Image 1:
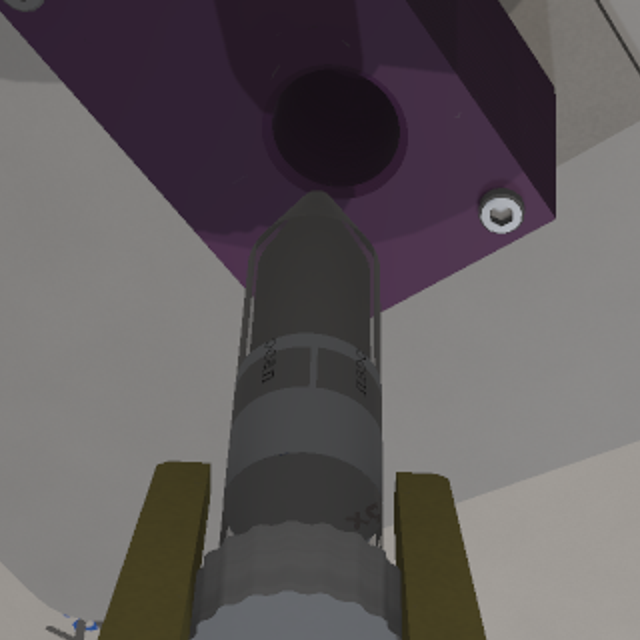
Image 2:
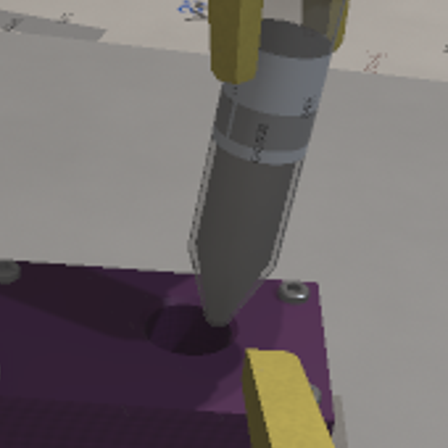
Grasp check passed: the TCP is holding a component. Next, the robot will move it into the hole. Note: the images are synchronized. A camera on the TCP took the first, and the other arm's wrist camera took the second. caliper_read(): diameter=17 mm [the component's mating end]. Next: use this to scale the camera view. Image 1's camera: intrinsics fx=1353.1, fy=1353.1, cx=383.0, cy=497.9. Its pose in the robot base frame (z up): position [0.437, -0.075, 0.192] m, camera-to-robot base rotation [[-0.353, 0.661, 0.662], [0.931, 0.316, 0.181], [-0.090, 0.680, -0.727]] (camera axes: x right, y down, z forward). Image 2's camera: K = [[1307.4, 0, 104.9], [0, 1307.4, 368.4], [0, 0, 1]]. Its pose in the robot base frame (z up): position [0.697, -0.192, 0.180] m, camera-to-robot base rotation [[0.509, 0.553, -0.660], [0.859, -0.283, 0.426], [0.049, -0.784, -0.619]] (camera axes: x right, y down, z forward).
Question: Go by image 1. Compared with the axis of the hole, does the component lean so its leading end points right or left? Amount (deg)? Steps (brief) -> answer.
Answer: Leading end at (317, 203)
50 mm back along its center line: (305, 459)
If it were straight, that would be at (259, 442)
The difference has a component of 48.6 px right
At about 9.13 px/mm, that's 48.6 / 9.13 = 5.3 mm
Its tail end leans asin(5.3 / 50) = 6° that way, so its leading end points left
So: left, 6°
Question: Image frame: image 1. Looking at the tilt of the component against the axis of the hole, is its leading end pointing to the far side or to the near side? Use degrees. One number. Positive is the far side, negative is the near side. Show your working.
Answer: If it were straight, the component would be seen about 32° from end-on
It's seen about 34° from end-on
Its tail end leans 34 - 32 = 2° to the far side, so its leading end points to the near side
So: -2
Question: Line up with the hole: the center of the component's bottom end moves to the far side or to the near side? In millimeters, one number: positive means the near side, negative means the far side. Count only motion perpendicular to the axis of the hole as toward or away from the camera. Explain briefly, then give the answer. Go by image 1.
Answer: Image 1: leading end at (317, 203), hole at (334, 134)
Image 2: leading end at (216, 321), hole at (188, 325)
Let g be the gap along the axis, d the offset away from image 1's camera, and s the offset to the right in image 1
s ≈ -0.1 mm
In image 1 it looks 9.5 mm out along the axis: 0.48 g + 0.88 d = 9.5
In image 2 it looks 1.3 mm out along the axis: 0.81 g - 0.42 d + 0.41 s = 1.3
Solving: g = 5.7 mm, d = 7.7 mm
So: 7.7
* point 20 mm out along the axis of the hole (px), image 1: (316, 212)
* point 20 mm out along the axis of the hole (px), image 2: (197, 240)
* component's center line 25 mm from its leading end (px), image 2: (243, 208)
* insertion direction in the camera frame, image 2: [-0.05, 0.78, 0.62]
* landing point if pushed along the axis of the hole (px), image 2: (213, 344)
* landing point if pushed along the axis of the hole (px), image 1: (322, 182)
